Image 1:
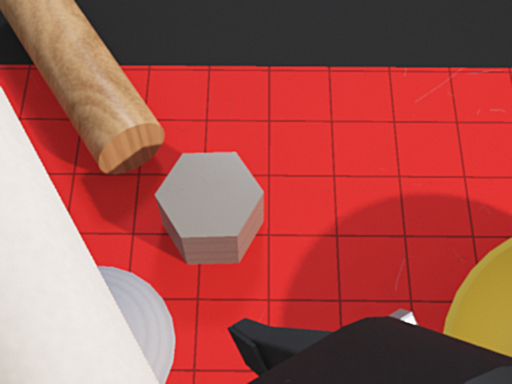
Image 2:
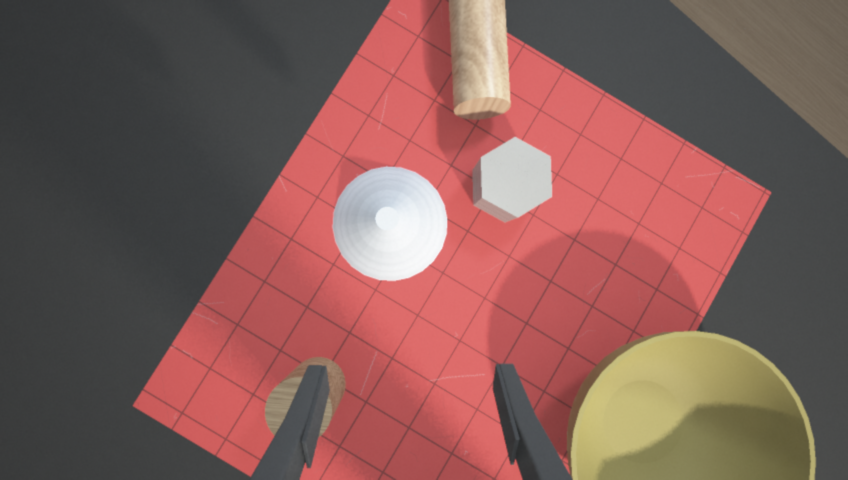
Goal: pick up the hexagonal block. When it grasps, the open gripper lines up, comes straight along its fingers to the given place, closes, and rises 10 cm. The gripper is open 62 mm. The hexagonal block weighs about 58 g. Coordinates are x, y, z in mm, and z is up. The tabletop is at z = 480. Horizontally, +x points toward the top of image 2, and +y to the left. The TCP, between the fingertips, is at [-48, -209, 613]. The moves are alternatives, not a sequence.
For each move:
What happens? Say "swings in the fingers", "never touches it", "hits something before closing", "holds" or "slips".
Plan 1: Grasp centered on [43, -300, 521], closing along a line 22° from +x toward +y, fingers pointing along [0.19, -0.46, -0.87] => never touches it
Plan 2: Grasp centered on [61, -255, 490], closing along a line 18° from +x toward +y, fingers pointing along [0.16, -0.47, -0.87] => hits something before closing
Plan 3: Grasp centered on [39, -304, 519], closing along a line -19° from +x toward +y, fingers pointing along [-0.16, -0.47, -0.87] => never touches it
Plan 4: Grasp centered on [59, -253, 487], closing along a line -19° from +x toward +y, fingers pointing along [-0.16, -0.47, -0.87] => hits something before closing
